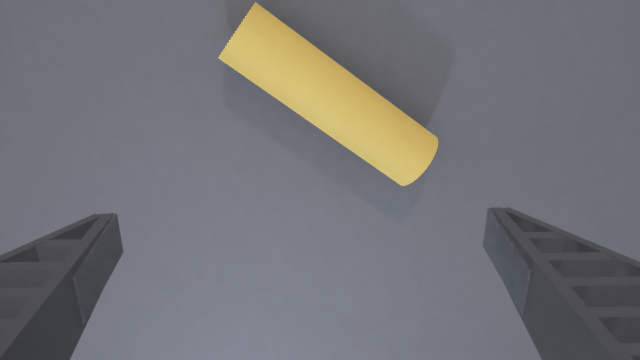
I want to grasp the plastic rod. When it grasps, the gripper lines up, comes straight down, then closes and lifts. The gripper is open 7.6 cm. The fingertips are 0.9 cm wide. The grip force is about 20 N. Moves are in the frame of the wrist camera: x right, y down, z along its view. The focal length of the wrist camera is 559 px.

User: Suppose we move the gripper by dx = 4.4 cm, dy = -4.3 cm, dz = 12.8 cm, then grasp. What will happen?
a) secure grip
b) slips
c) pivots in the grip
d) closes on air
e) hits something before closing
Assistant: e
